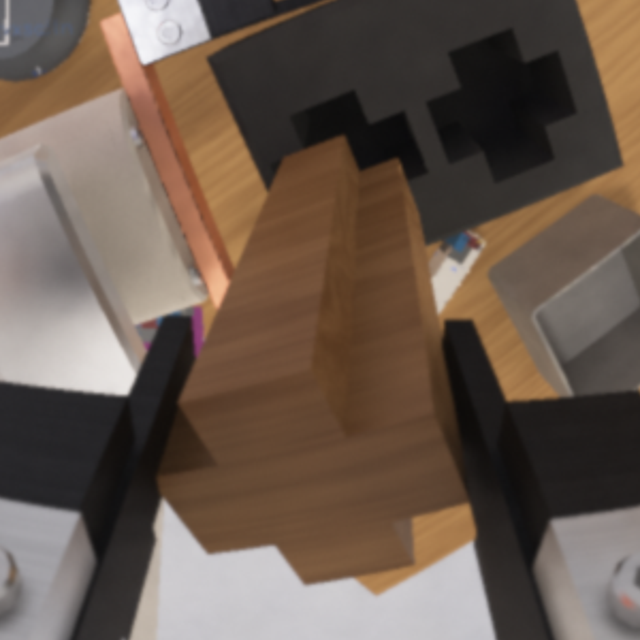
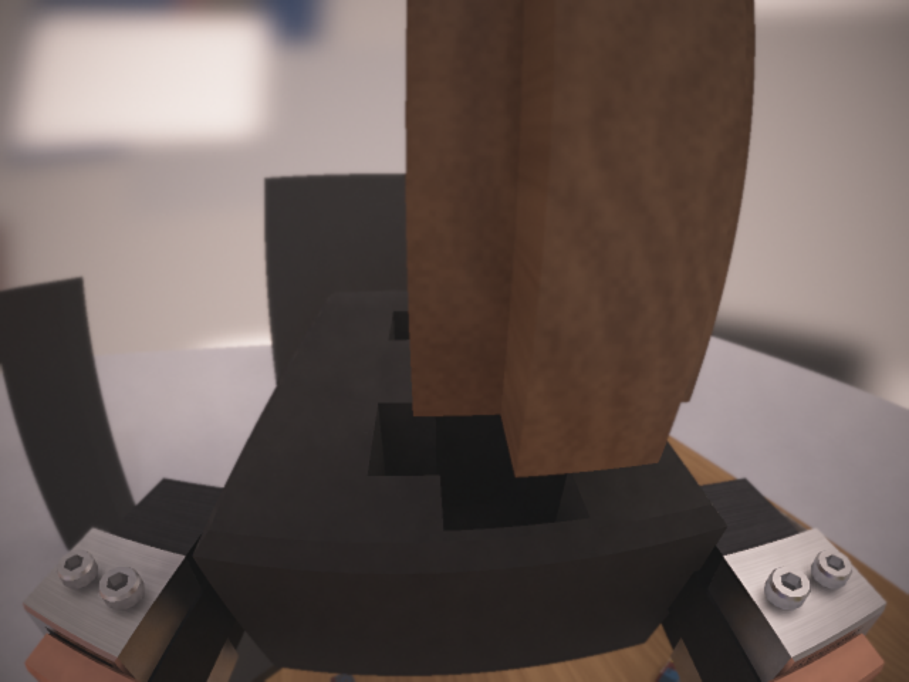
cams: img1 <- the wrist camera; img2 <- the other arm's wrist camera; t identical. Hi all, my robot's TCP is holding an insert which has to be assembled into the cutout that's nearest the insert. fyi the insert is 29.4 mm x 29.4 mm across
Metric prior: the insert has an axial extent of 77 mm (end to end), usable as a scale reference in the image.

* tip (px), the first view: (340,210)
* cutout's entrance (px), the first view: (349,168)
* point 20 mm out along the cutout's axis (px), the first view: (351,199)
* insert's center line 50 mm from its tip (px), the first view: (325,348)
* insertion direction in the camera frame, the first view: [0.02, -0.29, 0.96]
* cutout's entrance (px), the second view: (496,432)
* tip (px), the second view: (549,375)
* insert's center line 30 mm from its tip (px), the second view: (578,83)
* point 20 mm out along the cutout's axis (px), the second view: (506,281)
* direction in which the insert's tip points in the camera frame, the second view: [-0.01, 0.88, 0.47]
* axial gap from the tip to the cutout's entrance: 10.6 mm
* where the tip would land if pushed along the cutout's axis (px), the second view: (538,449)
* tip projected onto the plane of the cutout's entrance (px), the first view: (340,194)
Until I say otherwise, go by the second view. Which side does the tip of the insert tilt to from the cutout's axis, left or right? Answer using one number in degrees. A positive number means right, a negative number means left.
-1
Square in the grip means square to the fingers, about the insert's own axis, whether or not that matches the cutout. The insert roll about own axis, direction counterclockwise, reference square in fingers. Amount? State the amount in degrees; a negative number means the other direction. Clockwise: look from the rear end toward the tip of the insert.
23
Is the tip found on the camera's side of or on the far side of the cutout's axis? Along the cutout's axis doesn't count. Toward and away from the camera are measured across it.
camera's side
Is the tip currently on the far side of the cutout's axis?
no
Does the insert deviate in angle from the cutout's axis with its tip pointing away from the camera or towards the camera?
away
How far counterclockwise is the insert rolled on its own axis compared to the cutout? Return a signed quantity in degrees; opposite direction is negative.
-1
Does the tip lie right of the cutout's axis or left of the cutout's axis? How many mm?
right, 5.6 mm
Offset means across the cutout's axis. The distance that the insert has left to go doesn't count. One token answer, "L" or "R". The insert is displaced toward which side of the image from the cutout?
R
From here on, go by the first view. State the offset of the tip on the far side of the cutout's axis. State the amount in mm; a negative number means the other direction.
5.8
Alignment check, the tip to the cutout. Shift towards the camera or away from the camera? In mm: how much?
towards, 5.8 mm
